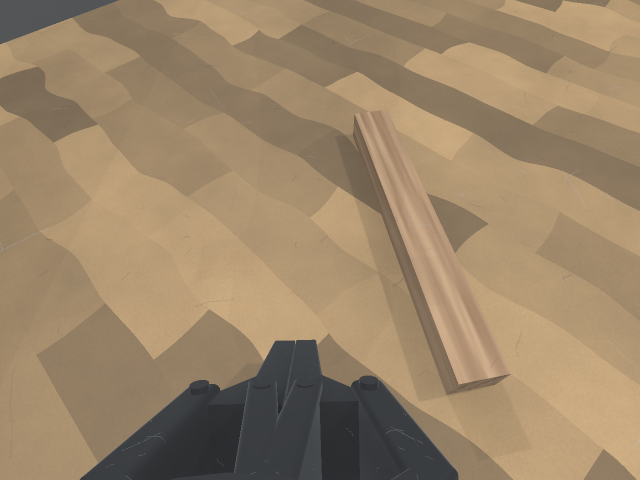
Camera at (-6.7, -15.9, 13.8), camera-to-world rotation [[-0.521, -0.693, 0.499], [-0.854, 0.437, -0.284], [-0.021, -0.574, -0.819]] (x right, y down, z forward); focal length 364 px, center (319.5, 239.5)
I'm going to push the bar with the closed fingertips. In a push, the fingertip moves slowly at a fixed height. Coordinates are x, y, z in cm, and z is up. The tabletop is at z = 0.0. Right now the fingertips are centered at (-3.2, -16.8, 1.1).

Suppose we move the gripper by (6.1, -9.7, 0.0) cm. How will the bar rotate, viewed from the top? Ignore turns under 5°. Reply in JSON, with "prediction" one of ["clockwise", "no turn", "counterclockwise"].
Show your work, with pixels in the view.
The push goes from (296, 371) to (406, 160).
In the view, it goes mostly up.
The center of mass is at (410, 221). Projected to the push's height, it's at (411, 217).
The push's line passes left of the center of mass.
Pushing up, left of the center of mass, turns it clockwise.
Answer: {"prediction": "clockwise"}
